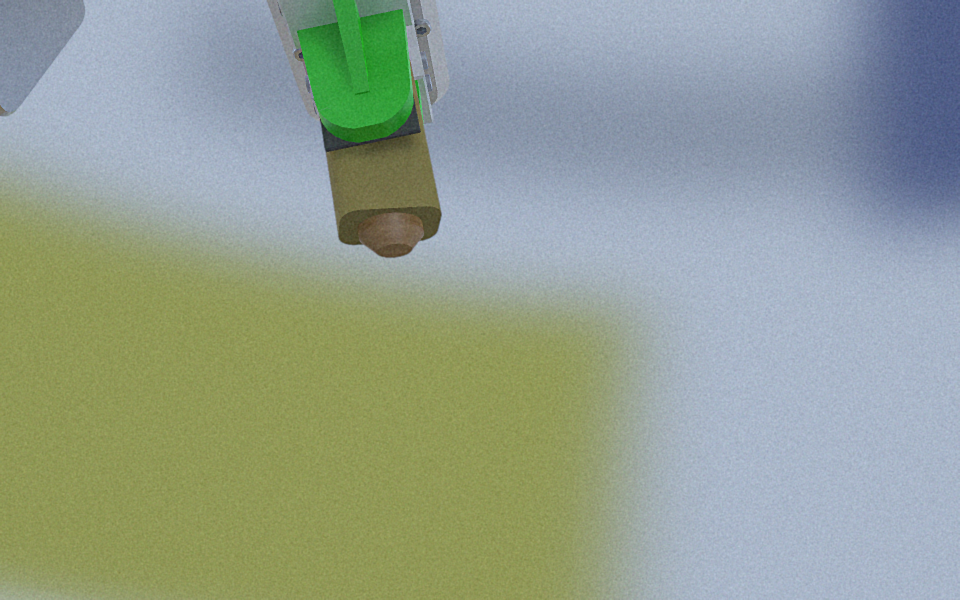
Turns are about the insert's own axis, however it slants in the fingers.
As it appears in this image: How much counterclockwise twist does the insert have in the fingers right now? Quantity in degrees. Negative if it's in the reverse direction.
-15
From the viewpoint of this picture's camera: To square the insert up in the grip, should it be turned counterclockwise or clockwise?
counterclockwise
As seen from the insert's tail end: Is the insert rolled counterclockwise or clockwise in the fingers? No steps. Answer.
counterclockwise
